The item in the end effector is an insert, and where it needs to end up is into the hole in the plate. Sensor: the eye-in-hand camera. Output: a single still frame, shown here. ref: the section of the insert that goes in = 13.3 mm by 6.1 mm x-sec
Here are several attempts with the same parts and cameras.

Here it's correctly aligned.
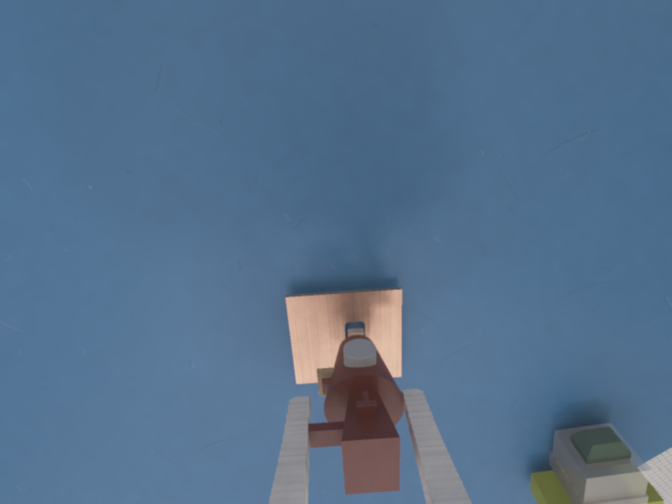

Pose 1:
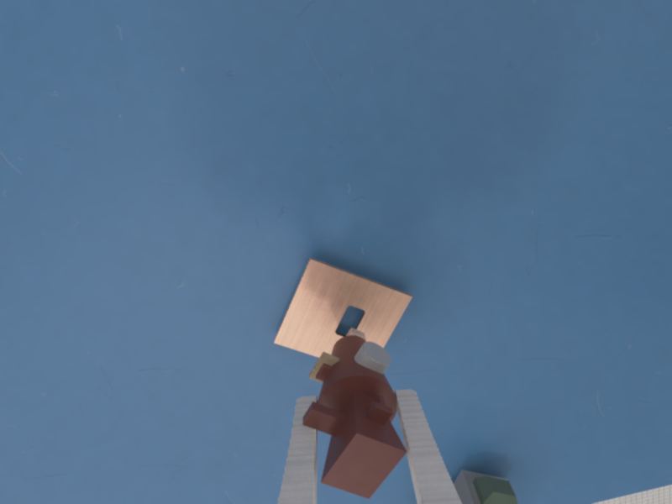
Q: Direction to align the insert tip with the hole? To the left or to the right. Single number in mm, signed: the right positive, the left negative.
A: 0.8
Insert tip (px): (350, 342)
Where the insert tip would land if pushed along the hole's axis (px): (348, 327)
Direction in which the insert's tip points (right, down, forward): [-0.03, -0.39, 0.92]
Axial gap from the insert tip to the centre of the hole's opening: 10.1 mm

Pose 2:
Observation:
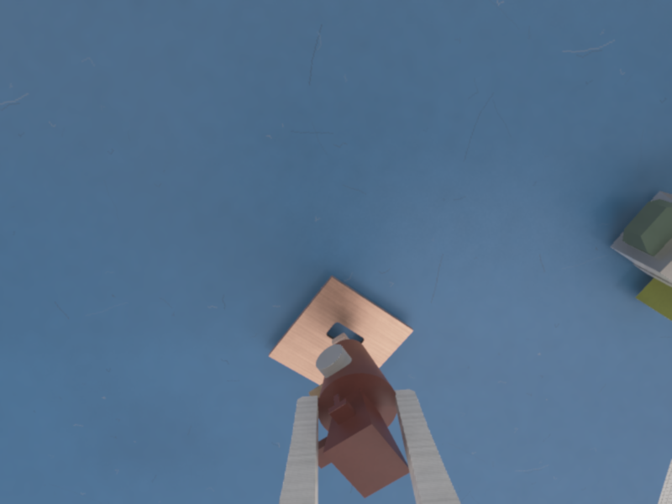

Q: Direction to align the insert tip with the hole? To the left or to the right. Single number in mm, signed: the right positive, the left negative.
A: 0.0
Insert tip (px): (346, 347)
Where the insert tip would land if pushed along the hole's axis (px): (345, 337)
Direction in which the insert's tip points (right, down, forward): [-0.08, -0.32, 0.94]
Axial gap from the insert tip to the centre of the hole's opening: 6.8 mm

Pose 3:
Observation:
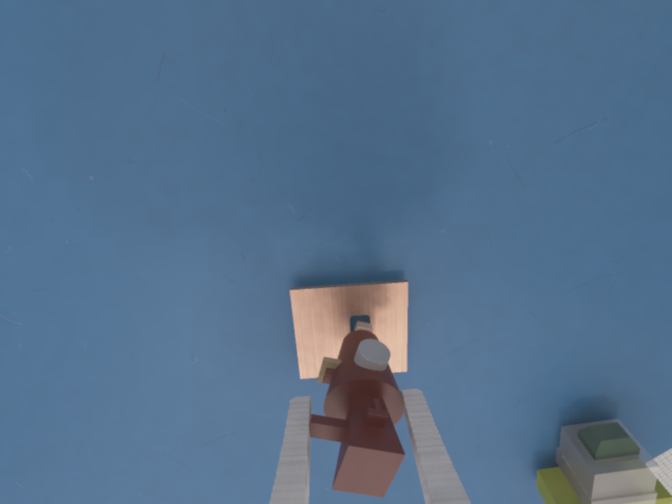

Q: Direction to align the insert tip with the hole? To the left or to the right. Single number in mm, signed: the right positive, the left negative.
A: 0.2
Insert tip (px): (360, 334)
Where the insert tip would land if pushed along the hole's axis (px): (359, 332)
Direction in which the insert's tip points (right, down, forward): [0.02, -0.49, 0.87]
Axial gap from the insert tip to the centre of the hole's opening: 1.7 mm

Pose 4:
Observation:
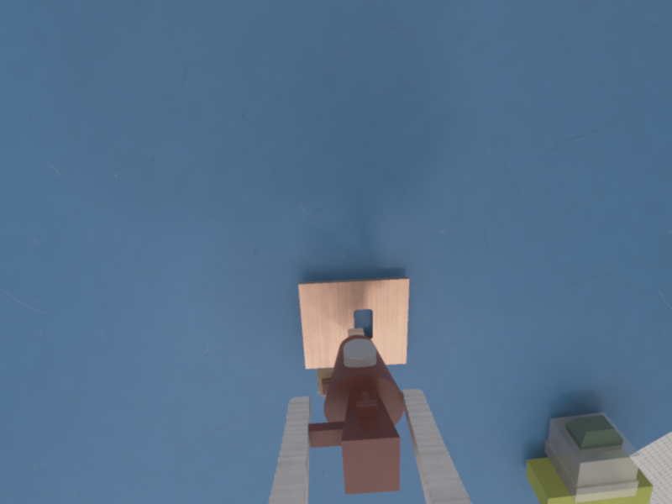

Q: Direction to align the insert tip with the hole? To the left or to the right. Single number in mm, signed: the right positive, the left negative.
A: 4.1
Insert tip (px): (355, 341)
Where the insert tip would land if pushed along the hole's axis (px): (353, 325)
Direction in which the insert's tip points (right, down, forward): [-0.03, -0.39, 0.92]
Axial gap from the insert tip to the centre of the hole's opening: 11.2 mm

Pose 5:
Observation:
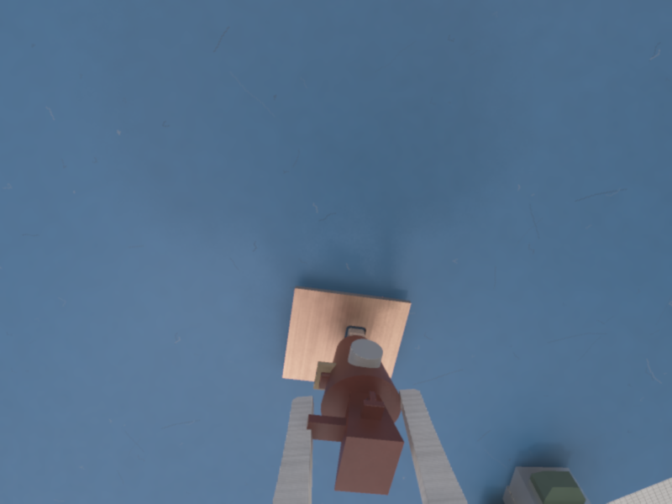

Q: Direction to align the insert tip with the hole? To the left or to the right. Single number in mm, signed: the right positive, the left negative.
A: 0.0
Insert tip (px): (353, 342)
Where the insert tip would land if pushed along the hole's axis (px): (353, 341)
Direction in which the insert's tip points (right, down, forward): [-0.03, -0.39, 0.92]
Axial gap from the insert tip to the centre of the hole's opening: 0.2 mm

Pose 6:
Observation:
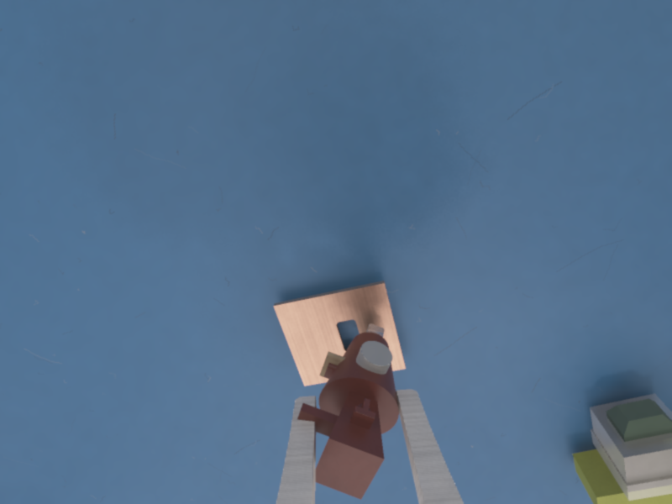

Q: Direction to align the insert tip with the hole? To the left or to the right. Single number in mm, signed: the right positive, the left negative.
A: -8.8
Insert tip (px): (372, 337)
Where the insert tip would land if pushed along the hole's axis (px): (371, 331)
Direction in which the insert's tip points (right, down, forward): [0.21, -0.46, 0.86]
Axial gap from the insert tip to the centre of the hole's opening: 3.9 mm

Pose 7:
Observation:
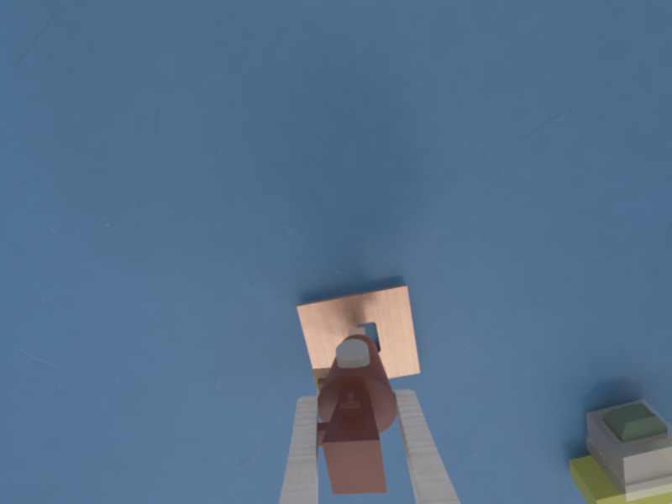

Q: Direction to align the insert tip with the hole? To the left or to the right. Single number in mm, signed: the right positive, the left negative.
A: 4.5
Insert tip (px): (358, 341)
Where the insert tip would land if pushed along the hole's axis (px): (357, 332)
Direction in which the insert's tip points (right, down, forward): [0.06, -0.41, 0.91]
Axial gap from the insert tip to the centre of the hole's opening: 6.5 mm
